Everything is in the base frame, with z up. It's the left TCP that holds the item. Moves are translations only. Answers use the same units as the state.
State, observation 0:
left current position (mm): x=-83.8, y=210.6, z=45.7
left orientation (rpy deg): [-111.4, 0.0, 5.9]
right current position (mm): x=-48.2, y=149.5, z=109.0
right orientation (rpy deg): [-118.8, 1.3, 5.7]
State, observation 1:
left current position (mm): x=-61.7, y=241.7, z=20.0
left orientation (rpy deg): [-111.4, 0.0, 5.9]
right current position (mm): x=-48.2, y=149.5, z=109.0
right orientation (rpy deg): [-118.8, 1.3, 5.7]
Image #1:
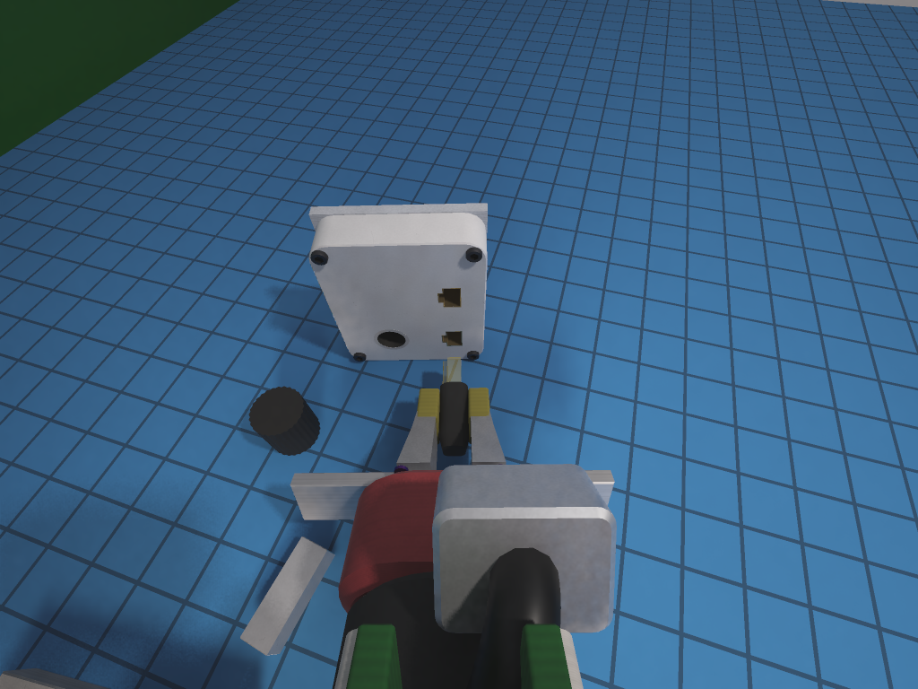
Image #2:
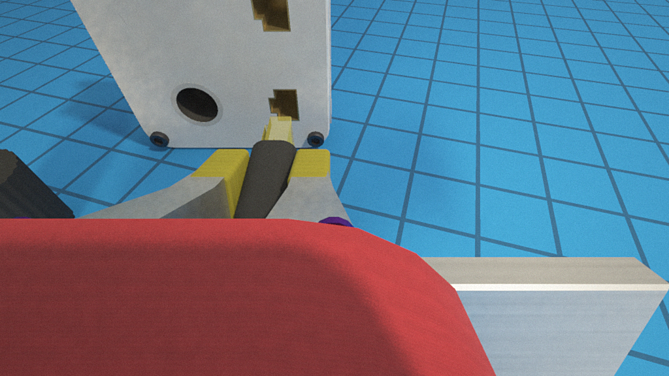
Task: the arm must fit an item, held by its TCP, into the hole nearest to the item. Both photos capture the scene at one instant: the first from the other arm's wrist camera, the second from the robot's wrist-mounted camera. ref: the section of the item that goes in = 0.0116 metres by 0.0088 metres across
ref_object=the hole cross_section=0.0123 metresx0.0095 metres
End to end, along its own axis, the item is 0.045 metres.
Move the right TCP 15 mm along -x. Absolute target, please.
x=-63.2, y=149.5, z=109.0
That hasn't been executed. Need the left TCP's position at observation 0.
x=-83.8, y=210.6, z=45.7
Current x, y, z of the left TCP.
x=-61.7, y=241.7, z=20.0
